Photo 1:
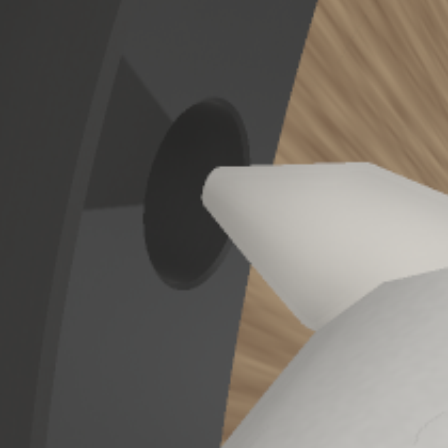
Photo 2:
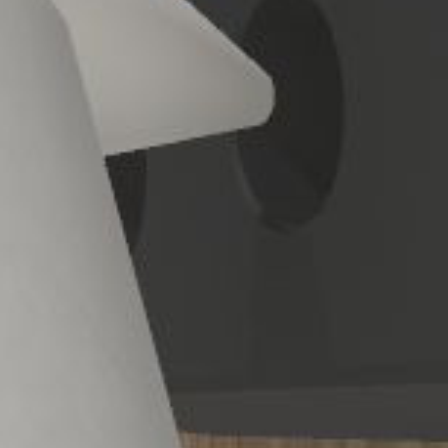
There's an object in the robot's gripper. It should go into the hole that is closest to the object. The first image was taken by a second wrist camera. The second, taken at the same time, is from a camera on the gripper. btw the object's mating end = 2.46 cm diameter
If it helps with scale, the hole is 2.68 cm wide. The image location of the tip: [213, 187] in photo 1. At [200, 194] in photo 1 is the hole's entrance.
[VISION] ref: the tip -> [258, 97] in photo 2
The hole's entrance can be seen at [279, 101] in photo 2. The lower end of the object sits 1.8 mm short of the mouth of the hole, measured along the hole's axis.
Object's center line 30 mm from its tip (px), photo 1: [388, 266]
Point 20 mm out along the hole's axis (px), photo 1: [313, 226]
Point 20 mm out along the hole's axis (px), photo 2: [120, 74]
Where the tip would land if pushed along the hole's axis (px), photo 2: [272, 100]
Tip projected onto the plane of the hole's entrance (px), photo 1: [204, 184]
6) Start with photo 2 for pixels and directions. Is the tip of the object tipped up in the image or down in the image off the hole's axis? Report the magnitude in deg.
Down, 7 degrees
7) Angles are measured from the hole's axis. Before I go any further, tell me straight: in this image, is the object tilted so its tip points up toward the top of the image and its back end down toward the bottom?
No
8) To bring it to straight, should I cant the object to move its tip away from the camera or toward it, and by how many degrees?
Tip toward the camera, 7°
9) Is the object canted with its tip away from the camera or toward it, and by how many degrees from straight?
Tip away from the camera, 7°
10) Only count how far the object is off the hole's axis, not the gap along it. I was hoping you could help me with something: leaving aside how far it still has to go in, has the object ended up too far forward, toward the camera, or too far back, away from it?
back
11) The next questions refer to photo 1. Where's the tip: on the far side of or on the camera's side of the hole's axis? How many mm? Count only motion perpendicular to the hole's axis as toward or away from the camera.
Far side, 0.4 mm
